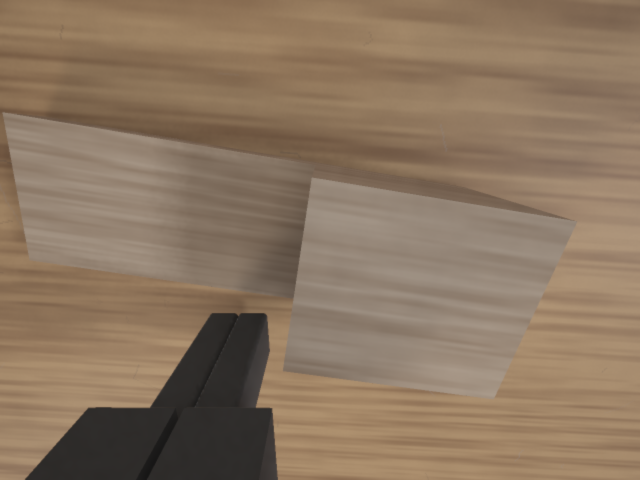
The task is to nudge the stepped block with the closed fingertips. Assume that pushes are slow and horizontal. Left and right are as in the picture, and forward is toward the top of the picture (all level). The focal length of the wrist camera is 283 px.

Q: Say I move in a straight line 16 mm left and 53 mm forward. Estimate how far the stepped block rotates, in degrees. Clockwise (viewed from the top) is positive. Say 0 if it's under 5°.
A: 28
